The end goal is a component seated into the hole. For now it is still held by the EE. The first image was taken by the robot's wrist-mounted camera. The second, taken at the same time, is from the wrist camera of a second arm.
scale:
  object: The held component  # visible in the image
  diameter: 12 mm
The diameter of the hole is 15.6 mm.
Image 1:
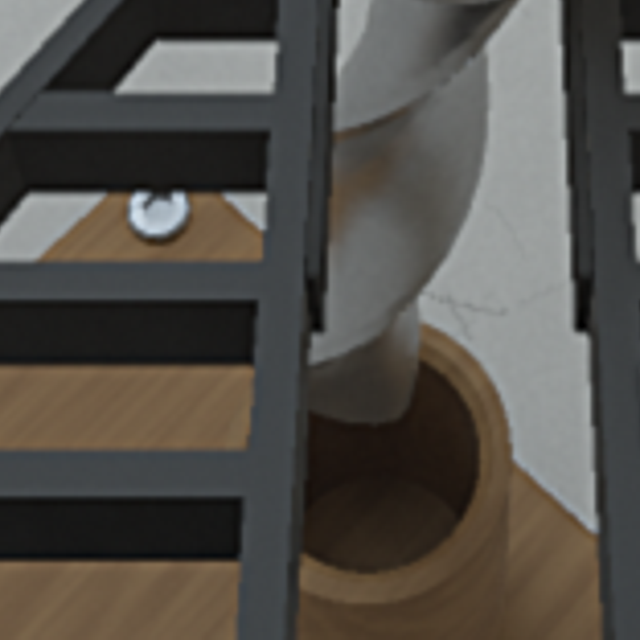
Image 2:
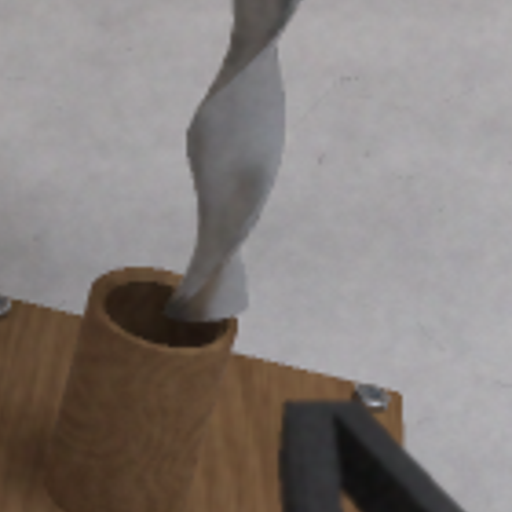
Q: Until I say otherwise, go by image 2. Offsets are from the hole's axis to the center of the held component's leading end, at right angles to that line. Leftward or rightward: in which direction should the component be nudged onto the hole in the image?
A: Leftward
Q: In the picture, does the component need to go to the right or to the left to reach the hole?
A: It needs to go to the left.
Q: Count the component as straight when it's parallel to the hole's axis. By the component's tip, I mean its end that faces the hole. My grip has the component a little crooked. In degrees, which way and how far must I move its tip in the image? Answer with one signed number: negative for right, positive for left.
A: 5°
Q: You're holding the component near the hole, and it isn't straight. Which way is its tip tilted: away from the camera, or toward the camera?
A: away
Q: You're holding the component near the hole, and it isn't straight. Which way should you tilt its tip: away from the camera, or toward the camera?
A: toward
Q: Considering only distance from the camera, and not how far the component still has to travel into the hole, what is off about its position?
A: It is too close to the camera
